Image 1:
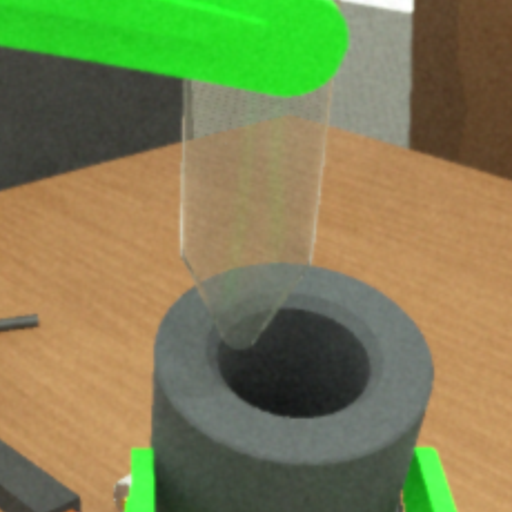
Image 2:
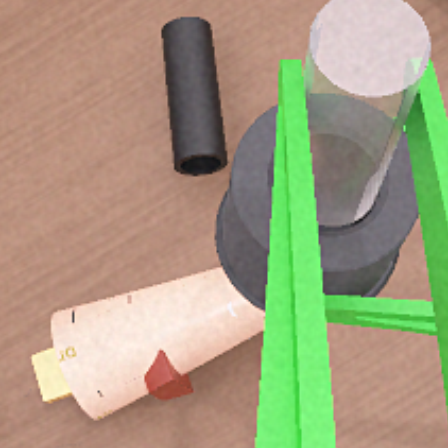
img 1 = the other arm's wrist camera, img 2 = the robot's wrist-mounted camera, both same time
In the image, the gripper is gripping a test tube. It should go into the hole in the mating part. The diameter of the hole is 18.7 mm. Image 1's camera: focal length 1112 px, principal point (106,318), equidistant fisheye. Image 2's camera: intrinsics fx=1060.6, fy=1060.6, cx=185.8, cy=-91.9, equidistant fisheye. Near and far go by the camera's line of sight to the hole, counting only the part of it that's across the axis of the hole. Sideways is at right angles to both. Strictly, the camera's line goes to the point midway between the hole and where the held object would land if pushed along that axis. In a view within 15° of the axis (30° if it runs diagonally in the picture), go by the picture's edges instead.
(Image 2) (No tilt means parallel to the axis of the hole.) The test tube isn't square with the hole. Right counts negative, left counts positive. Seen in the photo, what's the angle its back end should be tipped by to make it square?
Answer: -1.9°
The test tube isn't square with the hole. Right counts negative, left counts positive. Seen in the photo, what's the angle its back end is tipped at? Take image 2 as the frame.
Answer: 1.9°
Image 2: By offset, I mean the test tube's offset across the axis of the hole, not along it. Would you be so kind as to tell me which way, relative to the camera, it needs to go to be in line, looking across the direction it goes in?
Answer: Away from the camera
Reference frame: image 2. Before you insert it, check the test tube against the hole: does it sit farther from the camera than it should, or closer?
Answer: Closer
